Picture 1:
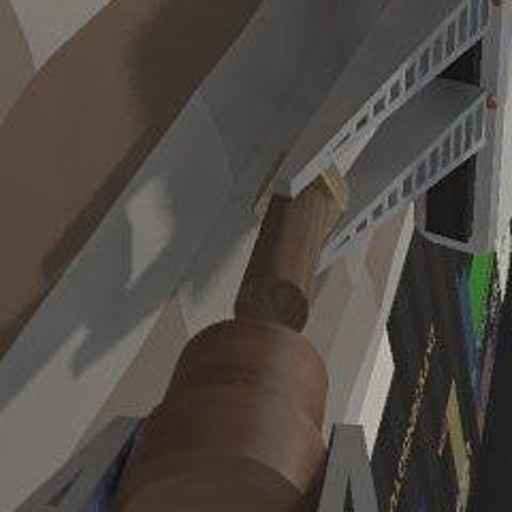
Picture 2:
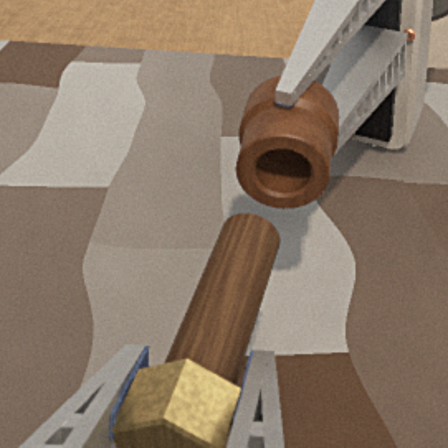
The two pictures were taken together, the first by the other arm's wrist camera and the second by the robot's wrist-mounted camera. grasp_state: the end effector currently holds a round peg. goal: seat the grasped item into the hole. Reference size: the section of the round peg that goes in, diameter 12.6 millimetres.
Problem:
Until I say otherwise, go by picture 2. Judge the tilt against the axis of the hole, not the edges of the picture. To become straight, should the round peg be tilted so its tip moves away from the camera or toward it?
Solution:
It should be tilted so its tip moves away from the camera.
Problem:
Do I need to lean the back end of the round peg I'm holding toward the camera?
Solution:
Yes.
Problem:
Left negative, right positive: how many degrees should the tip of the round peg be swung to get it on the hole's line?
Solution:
-8°
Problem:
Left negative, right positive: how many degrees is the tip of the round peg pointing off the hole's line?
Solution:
8°
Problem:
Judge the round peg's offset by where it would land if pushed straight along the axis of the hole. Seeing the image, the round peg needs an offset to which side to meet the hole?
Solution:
The right
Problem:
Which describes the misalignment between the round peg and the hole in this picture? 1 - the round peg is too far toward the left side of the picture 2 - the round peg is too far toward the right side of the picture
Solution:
1
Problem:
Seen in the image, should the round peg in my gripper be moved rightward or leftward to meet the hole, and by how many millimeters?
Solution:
Rightward, 4.4 mm
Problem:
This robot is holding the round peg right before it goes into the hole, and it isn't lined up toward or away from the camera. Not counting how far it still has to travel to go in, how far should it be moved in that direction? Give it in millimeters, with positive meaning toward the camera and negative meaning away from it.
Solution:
+1.6 mm
